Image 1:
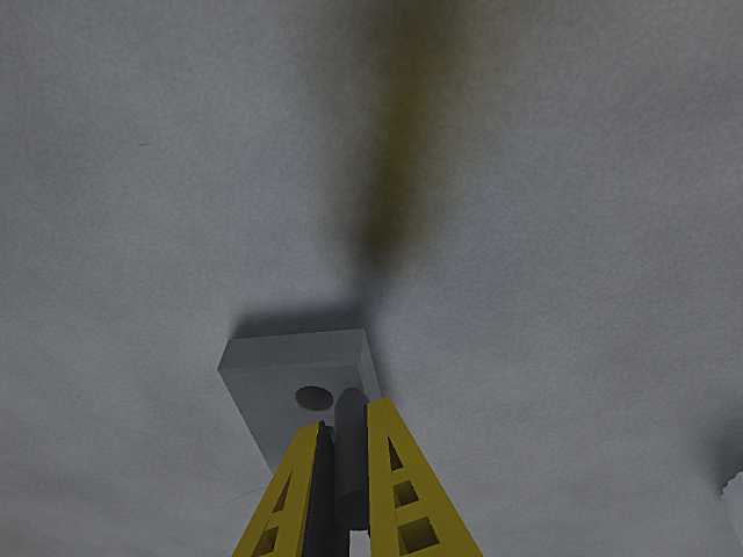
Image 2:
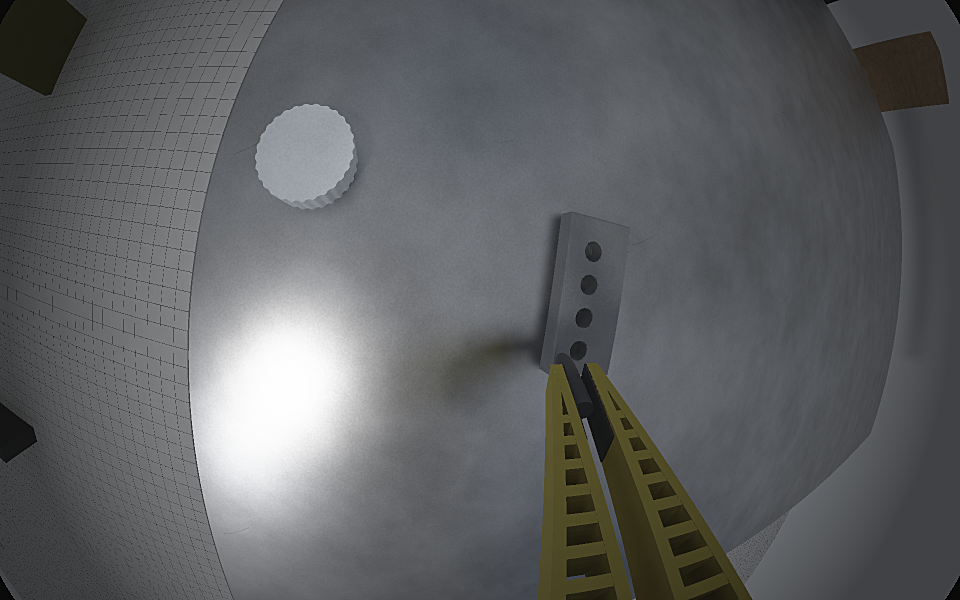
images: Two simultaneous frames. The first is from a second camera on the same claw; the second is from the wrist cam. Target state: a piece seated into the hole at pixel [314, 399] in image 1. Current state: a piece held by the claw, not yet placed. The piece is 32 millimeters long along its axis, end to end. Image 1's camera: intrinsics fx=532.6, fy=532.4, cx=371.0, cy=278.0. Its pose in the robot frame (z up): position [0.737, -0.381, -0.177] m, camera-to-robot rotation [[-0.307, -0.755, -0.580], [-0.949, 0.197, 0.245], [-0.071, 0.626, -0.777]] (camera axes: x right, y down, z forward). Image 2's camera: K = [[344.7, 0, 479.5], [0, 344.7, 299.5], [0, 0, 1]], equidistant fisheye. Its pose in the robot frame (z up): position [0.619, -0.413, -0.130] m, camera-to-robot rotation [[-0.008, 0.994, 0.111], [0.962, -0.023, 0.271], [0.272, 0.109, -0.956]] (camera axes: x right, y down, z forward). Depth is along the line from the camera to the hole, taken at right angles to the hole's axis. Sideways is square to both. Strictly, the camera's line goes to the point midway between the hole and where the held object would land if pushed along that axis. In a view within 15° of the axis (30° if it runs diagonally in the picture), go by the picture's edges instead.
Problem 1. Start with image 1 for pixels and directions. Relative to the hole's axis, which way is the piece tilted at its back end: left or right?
right

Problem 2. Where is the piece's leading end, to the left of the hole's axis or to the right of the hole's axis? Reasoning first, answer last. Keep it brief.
Leading end at [352, 397], hole at [314, 399]
Gap along the axis ≈ 2.1 mm
Pushed straight in, it lands at [353, 389]
Its miss has a component of 36.7 px right
Scale that way ≈ 4.73 px/mm
Offset = 36.7 / 4.73 = 7.8 mm
=> right

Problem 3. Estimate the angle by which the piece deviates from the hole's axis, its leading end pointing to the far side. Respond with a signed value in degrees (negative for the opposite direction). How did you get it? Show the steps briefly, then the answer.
If it were straight, the piece would be seen about 52° from end-on
It's seen about 31° from end-on
Its back end leans 52 - 31 = 21° to the near side, so its leading end points to the far side
=> 21

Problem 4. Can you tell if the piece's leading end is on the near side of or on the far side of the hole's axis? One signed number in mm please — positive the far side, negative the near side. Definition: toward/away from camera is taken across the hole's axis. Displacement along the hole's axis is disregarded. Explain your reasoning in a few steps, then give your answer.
Image 1: leading end at [352, 397], hole at [314, 399]
Image 2: leading end at [561, 357], hole at [578, 351]
Let g be the gap along the axis, d the offset away from image 1's camera, and s the offset to the right in image 1
s ≈ 7.8 mm
In image 1 it looks -1.8 mm out along the axis: 0.79 g + 0.61 d - 0.03 s = -1.8
In image 2 it looks 5.2 mm across the axis (down is positive): -1.0 d - 0.02 s = 5.2
Solving: g = 2.2 mm, d = -5.4 mm
=> -5.4

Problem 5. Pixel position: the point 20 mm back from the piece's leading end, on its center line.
[356, 458]

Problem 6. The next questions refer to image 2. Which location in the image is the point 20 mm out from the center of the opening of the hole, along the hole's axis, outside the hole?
[607, 363]

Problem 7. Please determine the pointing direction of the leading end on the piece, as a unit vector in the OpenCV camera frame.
[-0.02, -0.39, 0.92]

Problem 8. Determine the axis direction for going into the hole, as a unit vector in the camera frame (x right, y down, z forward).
[-0.27, -0.11, 0.96]

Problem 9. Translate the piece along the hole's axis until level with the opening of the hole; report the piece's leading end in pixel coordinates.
[559, 356]

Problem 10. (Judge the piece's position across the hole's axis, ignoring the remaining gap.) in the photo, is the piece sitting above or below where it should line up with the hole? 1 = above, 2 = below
2

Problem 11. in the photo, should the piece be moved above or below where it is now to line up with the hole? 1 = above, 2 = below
1
